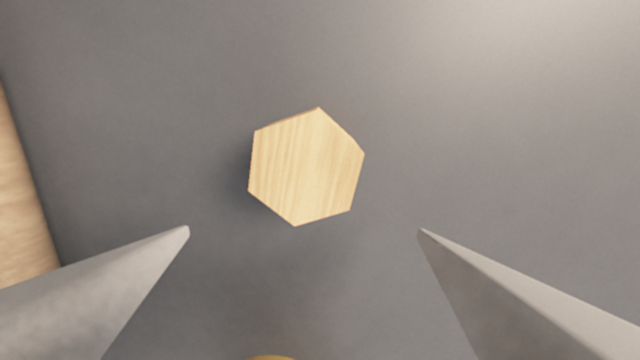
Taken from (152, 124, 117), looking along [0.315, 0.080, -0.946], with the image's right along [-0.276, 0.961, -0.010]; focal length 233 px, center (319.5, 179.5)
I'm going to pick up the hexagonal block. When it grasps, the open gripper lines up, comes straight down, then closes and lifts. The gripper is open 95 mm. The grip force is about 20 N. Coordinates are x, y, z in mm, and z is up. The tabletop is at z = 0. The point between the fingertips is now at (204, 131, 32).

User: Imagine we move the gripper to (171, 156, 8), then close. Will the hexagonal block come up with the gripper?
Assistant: No

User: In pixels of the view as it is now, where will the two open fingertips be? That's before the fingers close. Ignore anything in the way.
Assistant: (276, 158) and (474, 160)
